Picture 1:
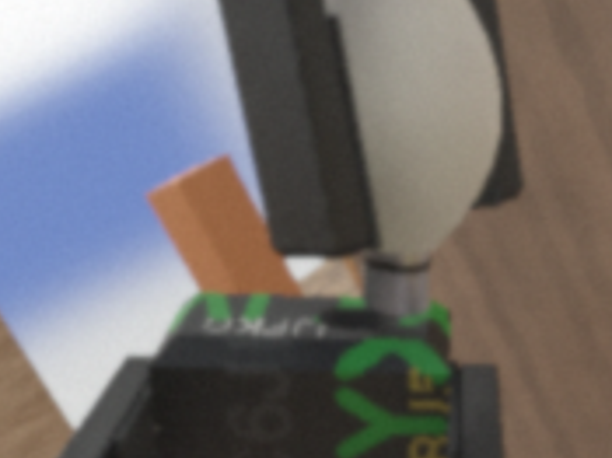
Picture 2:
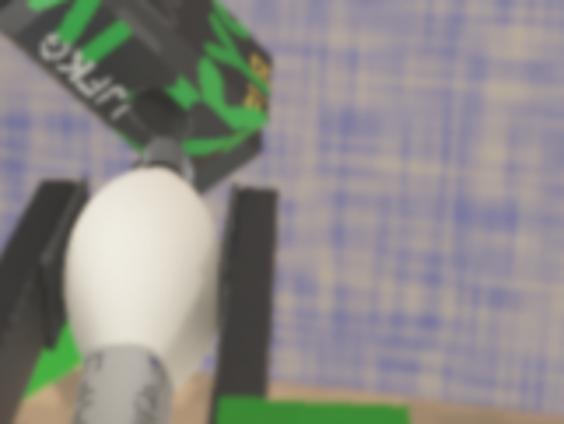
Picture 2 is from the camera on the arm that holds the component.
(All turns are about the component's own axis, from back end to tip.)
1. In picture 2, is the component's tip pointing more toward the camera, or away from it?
away
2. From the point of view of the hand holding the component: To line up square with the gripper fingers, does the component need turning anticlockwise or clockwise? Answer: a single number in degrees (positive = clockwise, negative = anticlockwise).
15
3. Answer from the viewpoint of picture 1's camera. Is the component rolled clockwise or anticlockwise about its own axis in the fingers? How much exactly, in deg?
anticlockwise, 15°
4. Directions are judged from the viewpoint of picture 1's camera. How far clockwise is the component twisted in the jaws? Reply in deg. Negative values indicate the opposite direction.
-15
